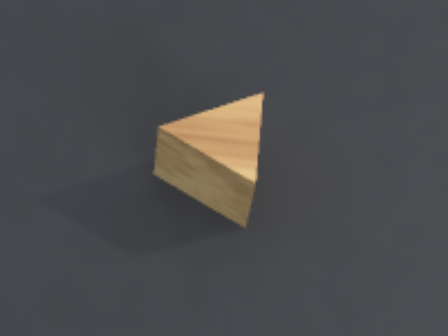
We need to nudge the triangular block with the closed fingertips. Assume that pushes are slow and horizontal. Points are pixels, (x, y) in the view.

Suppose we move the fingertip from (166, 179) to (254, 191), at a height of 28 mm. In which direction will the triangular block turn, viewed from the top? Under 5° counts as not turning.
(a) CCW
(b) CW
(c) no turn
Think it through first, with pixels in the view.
In the view, it goes mostly right.
The center of mass is at (221, 158). Projected to the push's height, it's at (224, 143).
The push's line passes below the center of mass.
Pushing right, below the center of mass, turns it counterclockwise.
Answer: a
